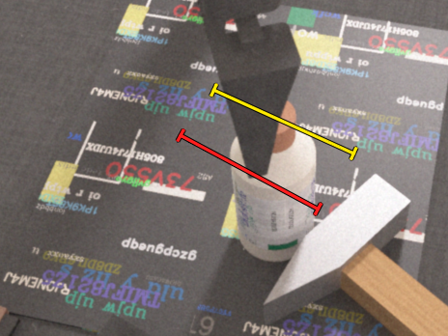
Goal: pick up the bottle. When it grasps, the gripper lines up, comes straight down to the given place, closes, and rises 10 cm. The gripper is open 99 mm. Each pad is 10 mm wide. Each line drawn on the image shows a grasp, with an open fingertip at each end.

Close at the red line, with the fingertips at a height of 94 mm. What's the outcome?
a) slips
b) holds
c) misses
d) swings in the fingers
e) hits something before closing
a
